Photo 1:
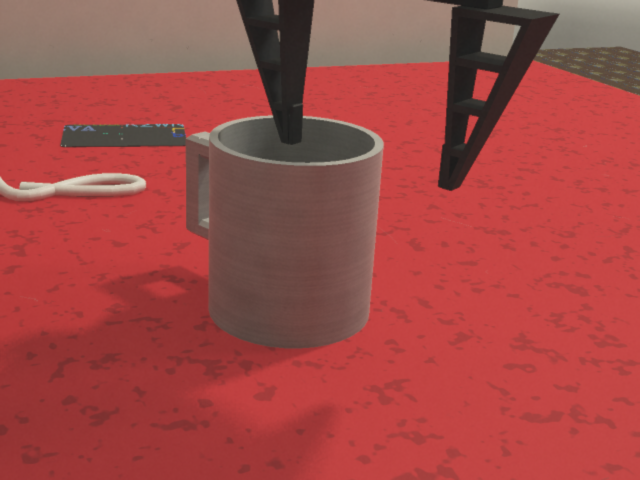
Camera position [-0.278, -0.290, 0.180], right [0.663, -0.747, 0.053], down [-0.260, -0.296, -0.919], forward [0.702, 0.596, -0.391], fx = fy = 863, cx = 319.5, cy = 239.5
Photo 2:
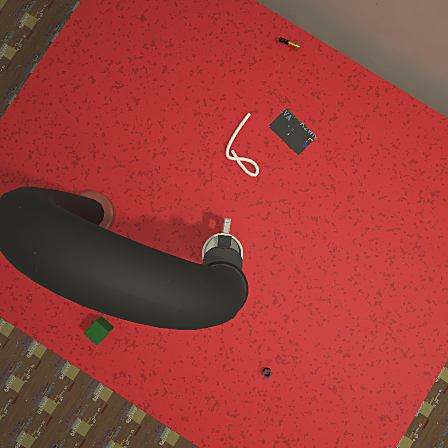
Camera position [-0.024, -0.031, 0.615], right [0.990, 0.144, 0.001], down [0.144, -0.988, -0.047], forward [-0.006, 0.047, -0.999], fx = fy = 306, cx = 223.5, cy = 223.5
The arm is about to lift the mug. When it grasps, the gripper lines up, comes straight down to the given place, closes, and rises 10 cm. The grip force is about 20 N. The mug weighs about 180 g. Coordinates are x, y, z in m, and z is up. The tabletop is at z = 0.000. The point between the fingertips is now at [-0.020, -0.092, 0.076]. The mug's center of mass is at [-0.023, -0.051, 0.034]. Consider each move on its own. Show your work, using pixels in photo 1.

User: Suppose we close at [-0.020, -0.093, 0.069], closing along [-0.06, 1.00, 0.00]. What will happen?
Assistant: Open fingertips: [297, 160] and [441, 204]
Their height above the table: 0.069 m
Way in: clear.
The fingers overlap it by 0.010 m from their tips.
Width at the pads: 0.003 m
Once gripped, the pads press on it head-on.
Weight: about 180 g
Center of mass: [282, 234], 0.040 m horizontally from the middle of where it's gripped
The pads can hold that.
Answer: It's held firmly, and lifts cleanly.

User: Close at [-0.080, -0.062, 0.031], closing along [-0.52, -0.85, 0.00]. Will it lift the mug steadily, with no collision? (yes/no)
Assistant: Open fingertips: [184, 251] and [215, 331]
Their height above the table: 0.031 m
Way in: clear.
Between the pads: nothing. They close 0.008 m to the side of it.
Answer: no

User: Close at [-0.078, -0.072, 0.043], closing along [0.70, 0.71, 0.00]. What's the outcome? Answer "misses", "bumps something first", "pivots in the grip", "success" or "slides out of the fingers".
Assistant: Open fingertips: [223, 229] and [216, 309]
Their height above the table: 0.043 m
Way in: a finger hits the mug at [224, 145].
Answer: bumps something first

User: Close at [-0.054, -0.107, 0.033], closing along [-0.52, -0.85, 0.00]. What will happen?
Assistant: Open fingertips: [305, 263] and [363, 348]
Their height above the table: 0.033 m
Way in: clear.
The fingers overlap it by 0.046 m from their tips.
Width at the pads: 0.003 m
Once gripped, the pads press on it head-on.
Weight: about 180 g
Center of mass: [282, 234], 0.039 m horizontally from the middle of where it's gripped
The pads can hold that.
Answer: It's held firmly, and lifts cleanly.

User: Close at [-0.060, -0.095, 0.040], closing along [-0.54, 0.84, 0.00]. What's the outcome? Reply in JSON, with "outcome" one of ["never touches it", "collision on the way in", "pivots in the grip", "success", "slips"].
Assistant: Open fingertips: [206, 267] and [389, 288]
Their height above the table: 0.040 m
Way in: clear.
Between the pads: nothing. They close 0.012 m to the side of it.
Answer: {"outcome": "never touches it"}

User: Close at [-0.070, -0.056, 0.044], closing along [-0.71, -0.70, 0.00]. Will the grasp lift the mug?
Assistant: Open fingertips: [212, 211] and [200, 283]
Their height above the table: 0.044 m
Way in: a finger hits the mug at [210, 133].
Answer: No.
